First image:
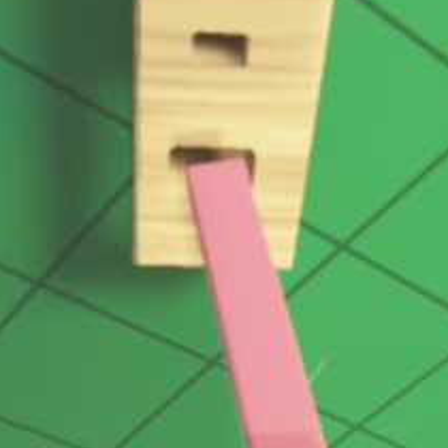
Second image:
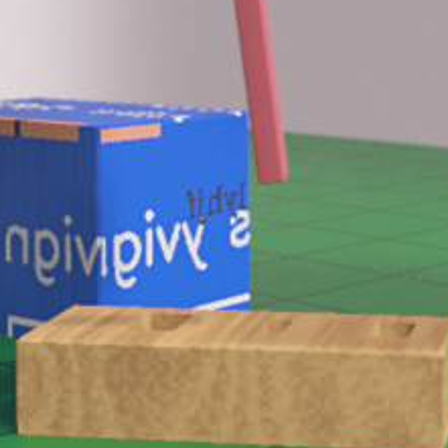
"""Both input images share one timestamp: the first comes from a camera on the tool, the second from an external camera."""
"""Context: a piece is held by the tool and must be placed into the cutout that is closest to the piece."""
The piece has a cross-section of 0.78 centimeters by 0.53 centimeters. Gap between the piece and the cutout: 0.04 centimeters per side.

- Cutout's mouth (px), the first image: [220, 49]
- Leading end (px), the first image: [215, 174]
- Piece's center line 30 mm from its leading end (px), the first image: [261, 357]
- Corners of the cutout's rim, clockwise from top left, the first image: [192, 30], [249, 33], [246, 68], [191, 65]
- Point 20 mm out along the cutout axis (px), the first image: [224, 128]
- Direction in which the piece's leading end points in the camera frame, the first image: [-0.23, -0.75, 0.62]
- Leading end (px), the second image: [273, 178]
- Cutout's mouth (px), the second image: [273, 325]
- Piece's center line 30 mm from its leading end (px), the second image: [254, 34]
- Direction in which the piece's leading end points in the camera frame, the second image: [0.10, 0.97, 0.20]
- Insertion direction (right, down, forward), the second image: [-0.01, 1.00, 0.05]
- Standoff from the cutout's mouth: 0.0298 m
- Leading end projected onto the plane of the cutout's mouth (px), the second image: [273, 323]
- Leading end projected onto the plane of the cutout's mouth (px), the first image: [210, 51]
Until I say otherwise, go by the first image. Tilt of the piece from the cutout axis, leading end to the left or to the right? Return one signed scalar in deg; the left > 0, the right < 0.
9
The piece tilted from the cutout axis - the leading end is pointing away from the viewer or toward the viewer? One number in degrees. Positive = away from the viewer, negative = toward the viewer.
-6
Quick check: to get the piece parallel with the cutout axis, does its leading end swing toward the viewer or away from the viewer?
Away
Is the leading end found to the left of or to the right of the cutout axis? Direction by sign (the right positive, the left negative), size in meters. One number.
-0.0016
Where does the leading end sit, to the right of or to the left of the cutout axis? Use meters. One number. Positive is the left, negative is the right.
0.0016
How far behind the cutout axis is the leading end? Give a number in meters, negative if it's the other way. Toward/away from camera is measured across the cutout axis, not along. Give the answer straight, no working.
0.0003
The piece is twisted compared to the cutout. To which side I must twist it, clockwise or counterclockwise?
Clockwise
